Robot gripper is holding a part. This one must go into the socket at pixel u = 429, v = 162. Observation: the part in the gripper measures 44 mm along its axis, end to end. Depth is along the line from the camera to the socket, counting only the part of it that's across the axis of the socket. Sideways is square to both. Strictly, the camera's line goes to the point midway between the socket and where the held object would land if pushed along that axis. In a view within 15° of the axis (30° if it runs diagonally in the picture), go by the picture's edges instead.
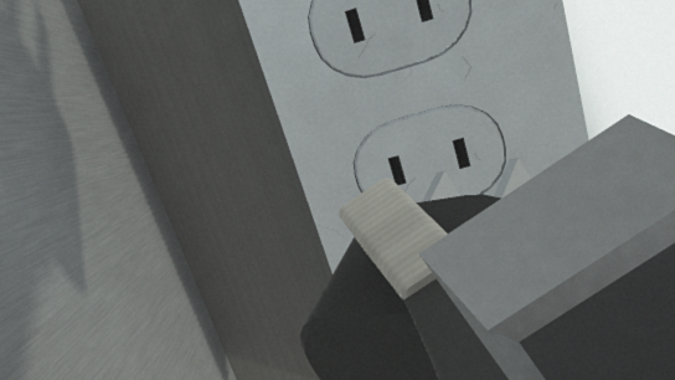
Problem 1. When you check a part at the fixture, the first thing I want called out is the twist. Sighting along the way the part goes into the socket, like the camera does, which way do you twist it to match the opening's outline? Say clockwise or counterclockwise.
clockwise
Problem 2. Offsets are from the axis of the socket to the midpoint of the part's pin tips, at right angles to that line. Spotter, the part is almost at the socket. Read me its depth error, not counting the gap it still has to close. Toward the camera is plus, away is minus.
+10.3 mm
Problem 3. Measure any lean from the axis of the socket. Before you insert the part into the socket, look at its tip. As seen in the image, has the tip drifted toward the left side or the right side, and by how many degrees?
The right side, 32 degrees
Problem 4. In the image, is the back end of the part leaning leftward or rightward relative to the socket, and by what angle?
Leftward, 32°
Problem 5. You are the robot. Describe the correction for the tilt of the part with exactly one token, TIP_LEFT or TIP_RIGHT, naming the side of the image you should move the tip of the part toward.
TIP_LEFT
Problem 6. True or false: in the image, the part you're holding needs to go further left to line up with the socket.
True
